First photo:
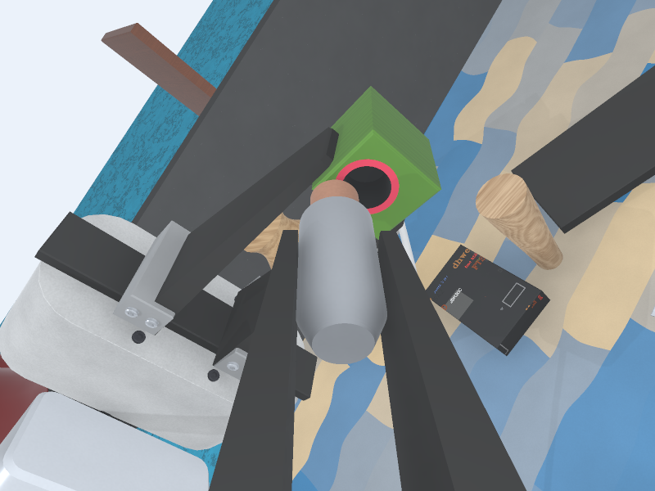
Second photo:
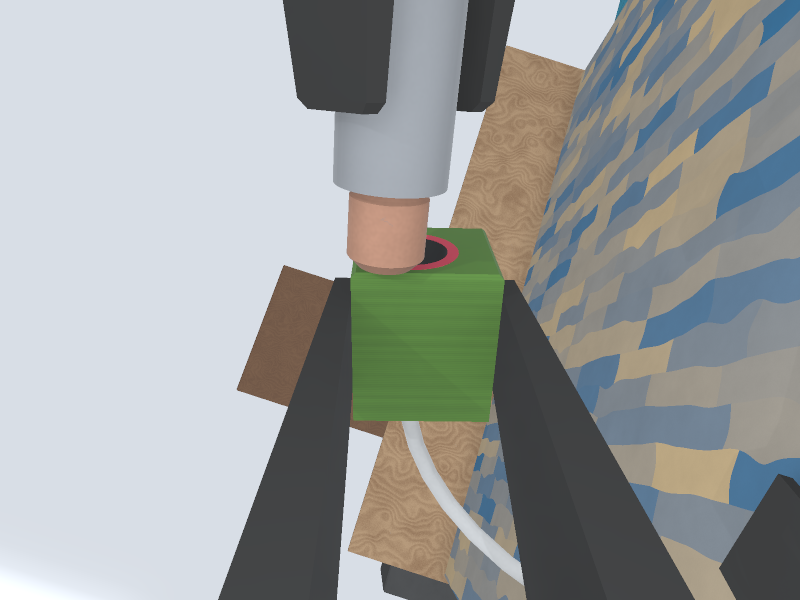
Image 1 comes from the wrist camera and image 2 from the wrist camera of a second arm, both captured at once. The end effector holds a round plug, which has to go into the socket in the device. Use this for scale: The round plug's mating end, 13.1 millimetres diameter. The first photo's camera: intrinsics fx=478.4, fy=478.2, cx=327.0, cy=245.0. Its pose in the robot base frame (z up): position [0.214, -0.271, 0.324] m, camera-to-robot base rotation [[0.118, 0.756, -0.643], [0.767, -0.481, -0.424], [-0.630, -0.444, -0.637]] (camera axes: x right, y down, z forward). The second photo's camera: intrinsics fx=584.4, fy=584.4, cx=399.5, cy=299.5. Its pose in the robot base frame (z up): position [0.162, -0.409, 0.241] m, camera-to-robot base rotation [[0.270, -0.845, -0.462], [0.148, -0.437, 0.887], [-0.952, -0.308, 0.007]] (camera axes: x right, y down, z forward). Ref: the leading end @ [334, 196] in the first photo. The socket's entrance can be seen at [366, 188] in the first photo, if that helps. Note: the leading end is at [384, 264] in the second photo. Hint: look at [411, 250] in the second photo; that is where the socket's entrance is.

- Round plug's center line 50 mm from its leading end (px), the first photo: [342, 339]
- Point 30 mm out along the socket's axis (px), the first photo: [368, 260]
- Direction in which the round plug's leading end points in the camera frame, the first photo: [-0.02, -0.63, 0.78]
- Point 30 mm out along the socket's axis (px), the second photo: [416, 75]
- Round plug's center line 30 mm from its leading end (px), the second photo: [397, 77]
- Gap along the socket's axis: 0.4 mm
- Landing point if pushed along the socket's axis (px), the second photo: [384, 267]
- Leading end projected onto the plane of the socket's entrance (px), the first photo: [334, 195]

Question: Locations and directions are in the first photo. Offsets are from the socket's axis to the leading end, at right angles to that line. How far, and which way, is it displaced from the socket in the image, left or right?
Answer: 8.7 mm left

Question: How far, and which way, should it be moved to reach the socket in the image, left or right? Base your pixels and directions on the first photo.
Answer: 8.7 mm right

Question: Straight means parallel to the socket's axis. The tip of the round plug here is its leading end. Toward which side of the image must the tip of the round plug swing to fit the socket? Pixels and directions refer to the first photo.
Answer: Right

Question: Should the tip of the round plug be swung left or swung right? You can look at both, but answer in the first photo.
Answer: It should be swung right.

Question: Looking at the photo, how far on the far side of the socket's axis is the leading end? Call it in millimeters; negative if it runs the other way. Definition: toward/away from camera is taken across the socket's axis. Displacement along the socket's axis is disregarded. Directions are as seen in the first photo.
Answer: 2.7

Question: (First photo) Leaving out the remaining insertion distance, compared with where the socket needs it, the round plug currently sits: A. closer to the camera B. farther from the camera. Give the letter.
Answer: B

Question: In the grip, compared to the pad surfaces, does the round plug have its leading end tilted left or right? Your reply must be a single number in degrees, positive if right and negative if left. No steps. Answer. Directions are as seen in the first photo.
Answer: 0

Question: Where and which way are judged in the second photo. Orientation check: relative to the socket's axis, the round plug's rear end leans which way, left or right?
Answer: Right

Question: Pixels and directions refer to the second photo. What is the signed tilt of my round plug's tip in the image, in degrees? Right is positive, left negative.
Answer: -3°
